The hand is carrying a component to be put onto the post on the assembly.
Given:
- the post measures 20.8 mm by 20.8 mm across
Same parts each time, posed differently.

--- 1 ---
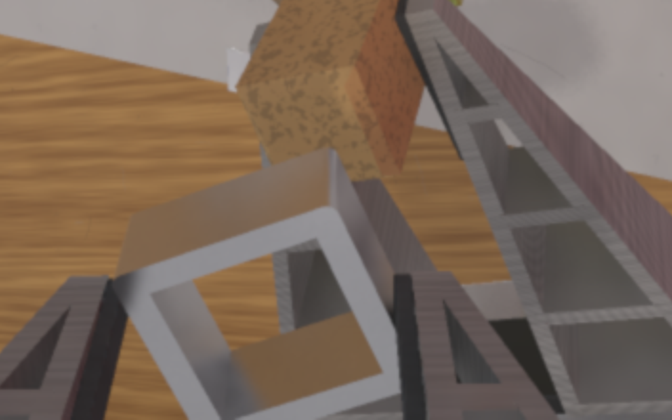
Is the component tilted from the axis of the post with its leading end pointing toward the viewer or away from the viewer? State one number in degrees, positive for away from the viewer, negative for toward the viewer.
9
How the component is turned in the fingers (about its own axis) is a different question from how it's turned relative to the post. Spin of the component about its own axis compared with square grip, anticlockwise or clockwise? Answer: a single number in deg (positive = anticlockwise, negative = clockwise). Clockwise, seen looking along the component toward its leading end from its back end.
21
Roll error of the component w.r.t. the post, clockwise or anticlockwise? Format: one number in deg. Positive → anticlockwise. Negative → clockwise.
1
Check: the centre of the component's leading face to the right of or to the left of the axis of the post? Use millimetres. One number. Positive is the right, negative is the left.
1
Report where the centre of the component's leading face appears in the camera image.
(272, 265)
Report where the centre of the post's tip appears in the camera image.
(313, 139)

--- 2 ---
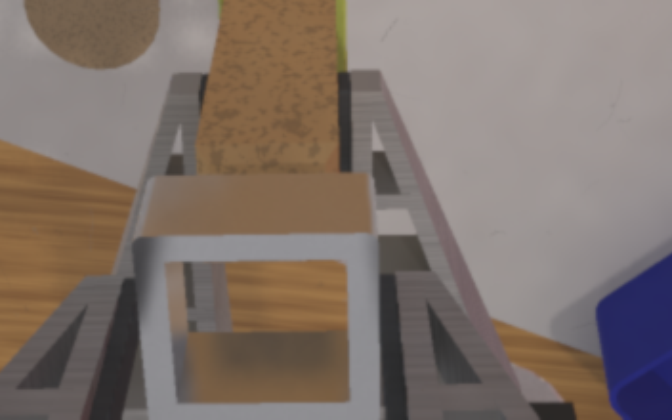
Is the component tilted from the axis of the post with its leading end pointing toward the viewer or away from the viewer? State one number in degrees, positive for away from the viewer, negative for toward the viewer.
0
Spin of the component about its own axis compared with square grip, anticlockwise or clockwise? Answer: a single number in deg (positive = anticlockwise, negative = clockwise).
0
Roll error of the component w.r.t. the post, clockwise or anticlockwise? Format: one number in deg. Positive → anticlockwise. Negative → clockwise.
0
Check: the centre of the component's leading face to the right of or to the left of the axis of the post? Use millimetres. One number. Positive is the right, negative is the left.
0
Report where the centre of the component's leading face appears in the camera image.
(264, 265)
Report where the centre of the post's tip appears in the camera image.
(268, 212)

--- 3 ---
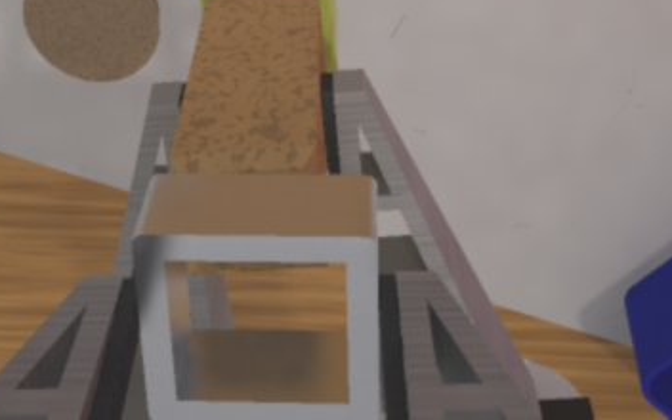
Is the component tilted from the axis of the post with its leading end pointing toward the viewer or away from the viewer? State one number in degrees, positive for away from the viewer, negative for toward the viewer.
-1
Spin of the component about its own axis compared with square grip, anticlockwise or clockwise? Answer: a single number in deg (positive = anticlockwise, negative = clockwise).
0
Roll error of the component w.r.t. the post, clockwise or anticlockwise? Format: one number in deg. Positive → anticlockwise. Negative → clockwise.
-3
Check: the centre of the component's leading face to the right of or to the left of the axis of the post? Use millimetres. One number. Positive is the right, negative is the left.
3
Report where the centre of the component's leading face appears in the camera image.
(267, 265)
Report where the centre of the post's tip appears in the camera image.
(249, 221)

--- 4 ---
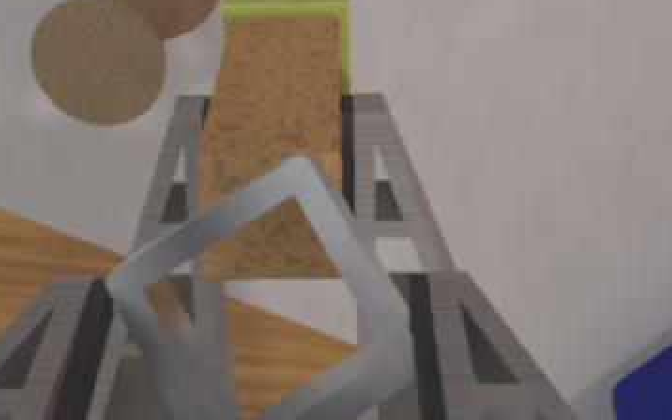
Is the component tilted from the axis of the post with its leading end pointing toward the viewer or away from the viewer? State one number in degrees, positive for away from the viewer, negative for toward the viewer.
24
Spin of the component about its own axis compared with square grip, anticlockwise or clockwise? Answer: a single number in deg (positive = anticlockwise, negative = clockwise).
31
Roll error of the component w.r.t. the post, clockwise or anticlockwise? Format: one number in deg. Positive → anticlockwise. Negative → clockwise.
31
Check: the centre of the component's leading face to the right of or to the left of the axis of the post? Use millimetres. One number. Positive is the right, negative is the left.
2
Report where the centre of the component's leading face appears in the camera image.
(274, 299)
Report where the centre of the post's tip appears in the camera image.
(270, 225)

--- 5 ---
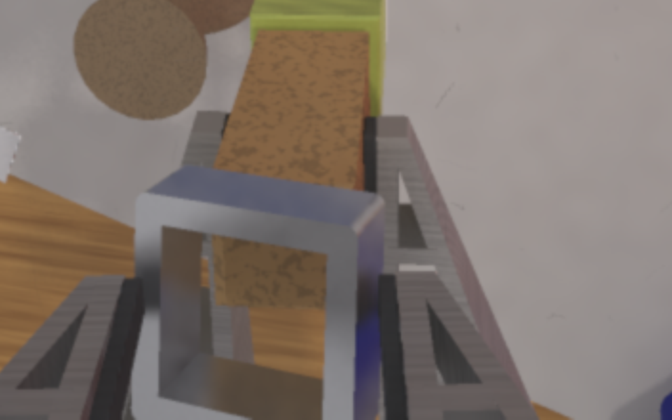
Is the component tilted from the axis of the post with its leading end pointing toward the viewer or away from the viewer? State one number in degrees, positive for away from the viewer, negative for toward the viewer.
11
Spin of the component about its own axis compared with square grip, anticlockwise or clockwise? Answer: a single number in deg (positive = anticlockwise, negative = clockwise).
-3
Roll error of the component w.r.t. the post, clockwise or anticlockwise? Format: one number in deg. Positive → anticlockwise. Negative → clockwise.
0
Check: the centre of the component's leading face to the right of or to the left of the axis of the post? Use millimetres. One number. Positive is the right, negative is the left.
0
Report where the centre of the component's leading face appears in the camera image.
(276, 287)
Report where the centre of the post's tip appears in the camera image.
(282, 255)

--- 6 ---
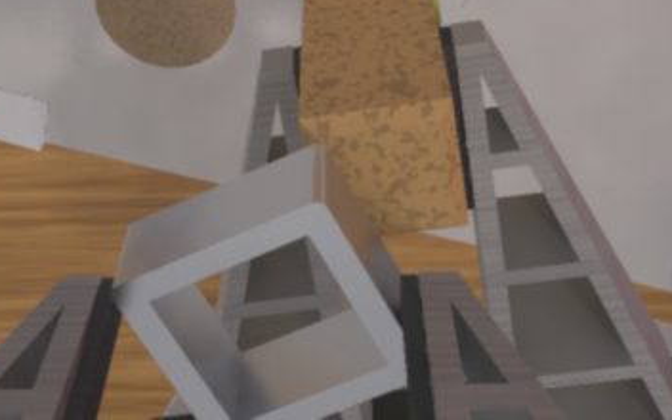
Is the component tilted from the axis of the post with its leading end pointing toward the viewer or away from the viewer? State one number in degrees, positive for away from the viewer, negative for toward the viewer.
1
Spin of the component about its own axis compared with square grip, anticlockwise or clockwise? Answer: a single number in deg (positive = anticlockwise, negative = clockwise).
26
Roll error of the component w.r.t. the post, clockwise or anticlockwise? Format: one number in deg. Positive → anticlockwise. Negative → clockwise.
18
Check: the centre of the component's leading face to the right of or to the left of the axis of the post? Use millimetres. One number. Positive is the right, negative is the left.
-15
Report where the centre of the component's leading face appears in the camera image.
(274, 265)
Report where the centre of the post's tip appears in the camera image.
(386, 182)

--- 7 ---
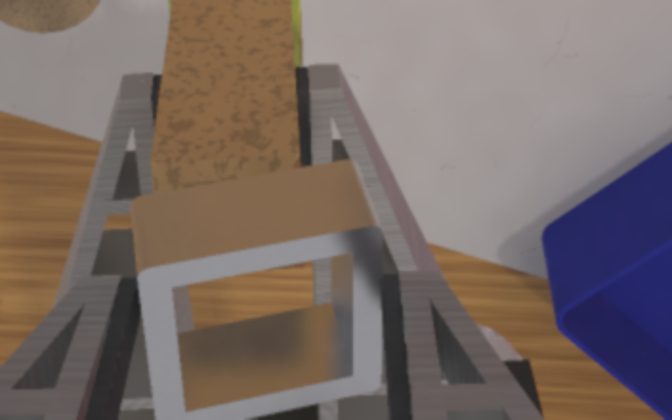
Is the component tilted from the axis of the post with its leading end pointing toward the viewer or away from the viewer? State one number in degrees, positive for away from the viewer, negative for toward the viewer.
-2
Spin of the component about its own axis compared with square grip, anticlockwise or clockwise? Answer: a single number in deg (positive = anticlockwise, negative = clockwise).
0
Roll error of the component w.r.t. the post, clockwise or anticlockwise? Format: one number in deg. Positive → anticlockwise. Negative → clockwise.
0
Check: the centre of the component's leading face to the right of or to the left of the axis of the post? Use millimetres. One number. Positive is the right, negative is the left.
3
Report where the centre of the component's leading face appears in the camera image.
(250, 259)
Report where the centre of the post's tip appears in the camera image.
(229, 227)

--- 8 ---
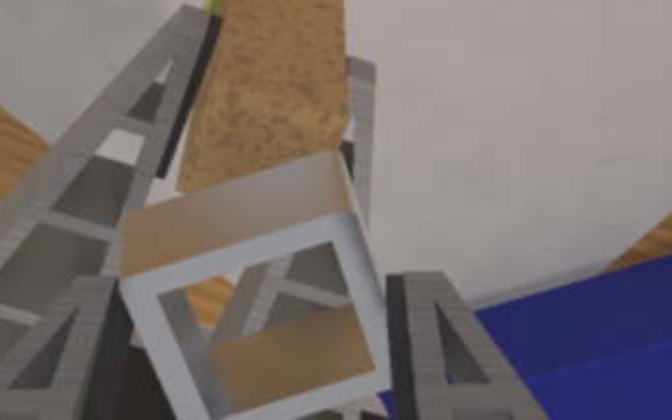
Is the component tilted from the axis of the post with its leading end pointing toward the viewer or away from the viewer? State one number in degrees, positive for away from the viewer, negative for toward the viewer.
-1
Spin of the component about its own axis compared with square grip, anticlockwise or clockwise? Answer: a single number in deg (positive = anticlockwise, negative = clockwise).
14
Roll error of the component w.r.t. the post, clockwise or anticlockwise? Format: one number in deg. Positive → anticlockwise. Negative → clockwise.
35
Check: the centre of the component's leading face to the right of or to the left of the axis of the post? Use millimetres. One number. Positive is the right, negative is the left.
2
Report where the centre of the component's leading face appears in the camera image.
(262, 264)
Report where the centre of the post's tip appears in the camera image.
(259, 163)
